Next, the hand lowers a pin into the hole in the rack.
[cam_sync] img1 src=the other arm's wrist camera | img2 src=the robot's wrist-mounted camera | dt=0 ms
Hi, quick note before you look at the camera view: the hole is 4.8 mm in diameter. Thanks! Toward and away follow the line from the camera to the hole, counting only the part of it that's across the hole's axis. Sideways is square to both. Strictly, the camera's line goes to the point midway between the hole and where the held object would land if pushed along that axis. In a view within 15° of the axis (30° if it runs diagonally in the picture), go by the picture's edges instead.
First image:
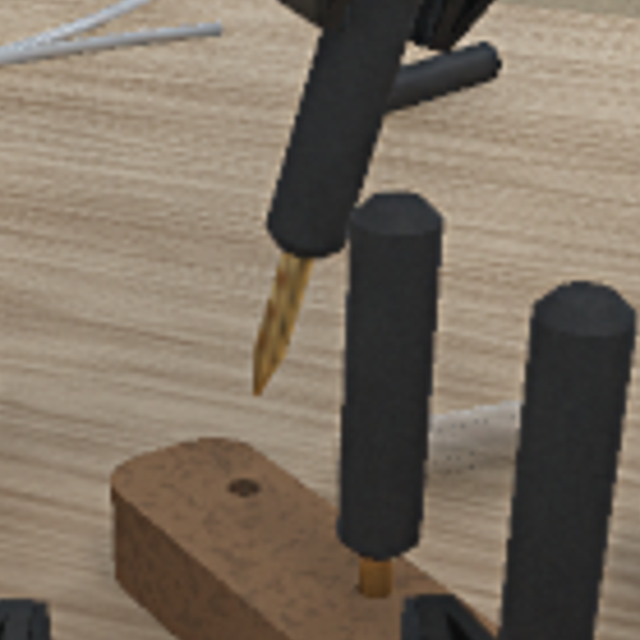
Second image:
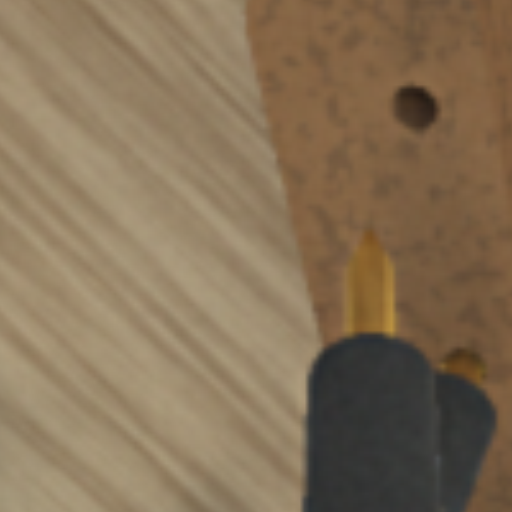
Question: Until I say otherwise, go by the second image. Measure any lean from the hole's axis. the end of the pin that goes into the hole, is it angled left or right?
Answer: left
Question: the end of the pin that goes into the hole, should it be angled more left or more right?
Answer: right
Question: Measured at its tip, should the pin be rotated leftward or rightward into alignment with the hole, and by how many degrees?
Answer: Rightward, 15°
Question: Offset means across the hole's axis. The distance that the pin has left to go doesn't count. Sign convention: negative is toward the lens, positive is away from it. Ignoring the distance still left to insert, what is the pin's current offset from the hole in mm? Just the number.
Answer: 3.8
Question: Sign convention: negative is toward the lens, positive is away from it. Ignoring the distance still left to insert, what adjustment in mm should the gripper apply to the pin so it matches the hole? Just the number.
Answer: -3.8
